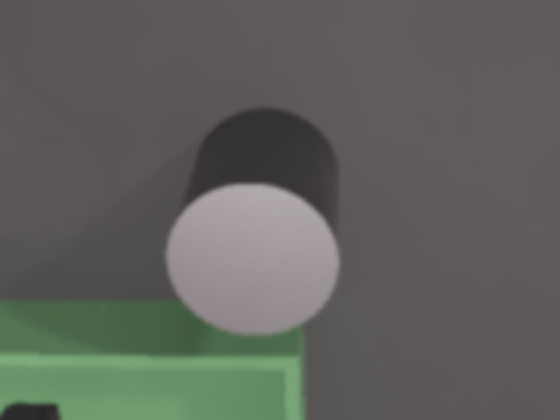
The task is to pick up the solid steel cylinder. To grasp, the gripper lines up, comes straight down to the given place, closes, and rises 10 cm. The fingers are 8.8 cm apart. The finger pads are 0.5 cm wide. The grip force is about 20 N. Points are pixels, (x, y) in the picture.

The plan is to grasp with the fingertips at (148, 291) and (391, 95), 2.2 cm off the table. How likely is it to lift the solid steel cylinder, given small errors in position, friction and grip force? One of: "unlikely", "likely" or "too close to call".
likely
